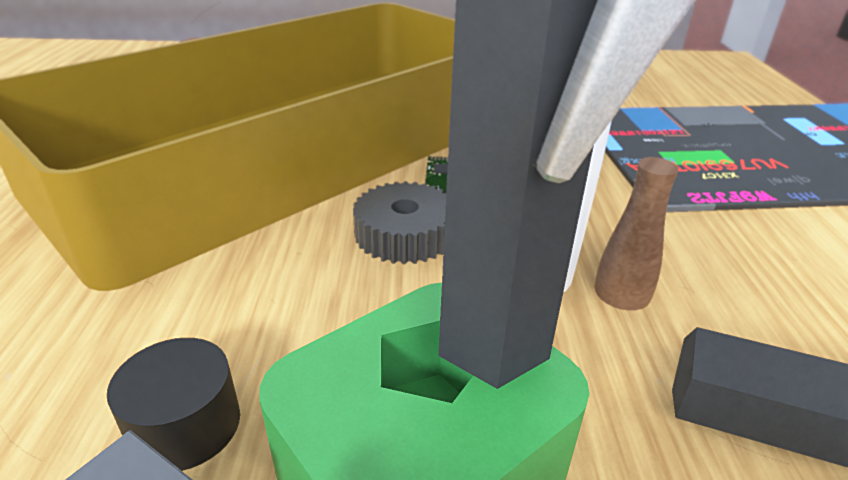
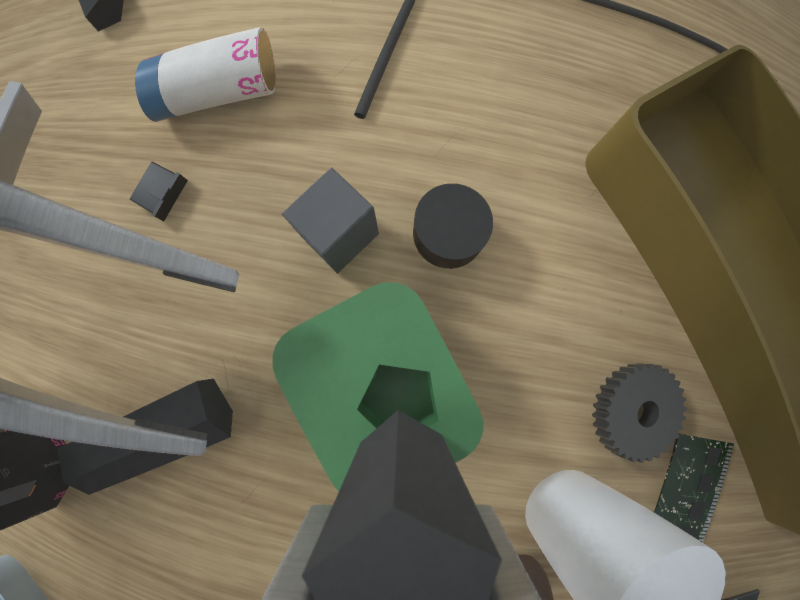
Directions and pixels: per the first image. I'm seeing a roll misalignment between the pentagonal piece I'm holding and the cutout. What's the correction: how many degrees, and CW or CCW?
22.1° CCW
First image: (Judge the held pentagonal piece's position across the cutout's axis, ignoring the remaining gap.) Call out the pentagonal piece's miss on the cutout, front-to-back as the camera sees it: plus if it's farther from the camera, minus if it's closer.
+5.8 mm
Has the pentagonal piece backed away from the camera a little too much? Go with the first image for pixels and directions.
Yes
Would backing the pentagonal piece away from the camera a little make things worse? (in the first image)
Yes
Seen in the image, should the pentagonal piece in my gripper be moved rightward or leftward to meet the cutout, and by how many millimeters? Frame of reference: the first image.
Leftward, 14.9 mm
